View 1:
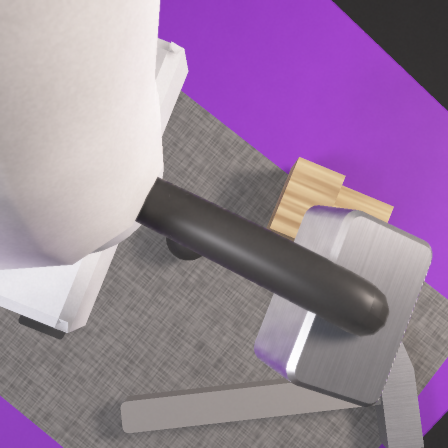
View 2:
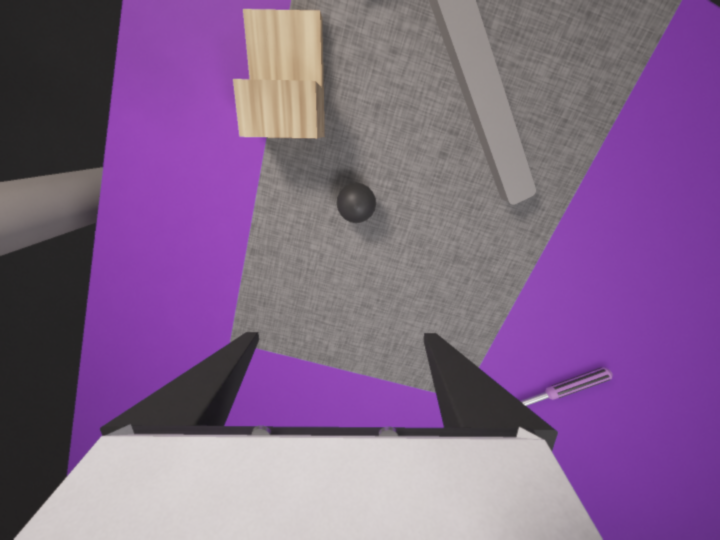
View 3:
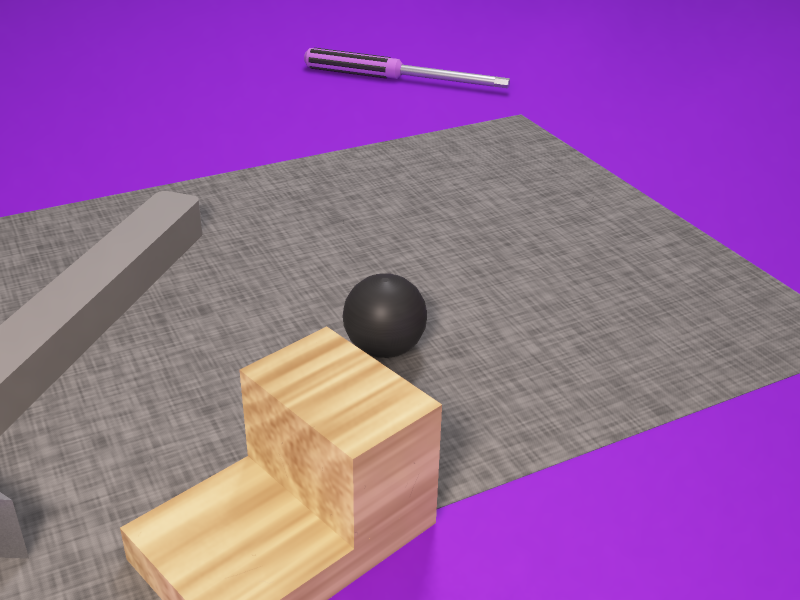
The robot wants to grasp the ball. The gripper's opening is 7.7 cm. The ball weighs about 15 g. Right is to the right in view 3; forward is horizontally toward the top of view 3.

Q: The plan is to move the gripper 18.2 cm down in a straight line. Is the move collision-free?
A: Yes
